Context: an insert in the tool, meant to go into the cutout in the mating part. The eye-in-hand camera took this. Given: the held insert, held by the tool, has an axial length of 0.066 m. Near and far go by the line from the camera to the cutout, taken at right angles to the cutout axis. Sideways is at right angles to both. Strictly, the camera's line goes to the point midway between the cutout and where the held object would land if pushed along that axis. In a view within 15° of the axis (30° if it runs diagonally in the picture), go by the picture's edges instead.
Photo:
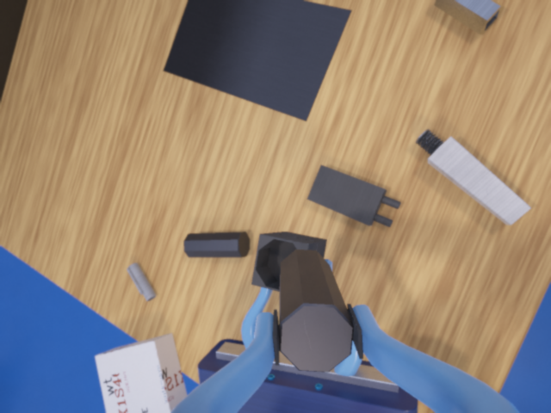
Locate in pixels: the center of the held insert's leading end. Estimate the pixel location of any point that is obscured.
(304, 272)

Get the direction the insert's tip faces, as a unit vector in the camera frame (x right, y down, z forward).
[0.02, -0.17, 0.99]

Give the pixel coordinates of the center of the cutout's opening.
(279, 264)

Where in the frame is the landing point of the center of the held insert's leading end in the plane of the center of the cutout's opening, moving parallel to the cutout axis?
(310, 269)

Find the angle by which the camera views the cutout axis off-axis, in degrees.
20

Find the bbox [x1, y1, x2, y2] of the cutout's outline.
[255, 239, 303, 290]

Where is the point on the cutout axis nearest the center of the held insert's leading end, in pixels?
(271, 267)

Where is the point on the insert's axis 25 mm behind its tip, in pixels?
(307, 291)

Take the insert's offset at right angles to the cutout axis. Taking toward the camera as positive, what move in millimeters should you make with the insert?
-16.3 mm

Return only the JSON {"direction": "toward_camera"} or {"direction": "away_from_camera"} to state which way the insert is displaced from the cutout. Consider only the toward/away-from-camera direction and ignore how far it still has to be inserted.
{"direction": "toward_camera"}

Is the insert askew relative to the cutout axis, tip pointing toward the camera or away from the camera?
away

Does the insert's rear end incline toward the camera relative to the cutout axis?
yes

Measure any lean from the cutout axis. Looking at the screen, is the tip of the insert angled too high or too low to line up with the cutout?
Too high
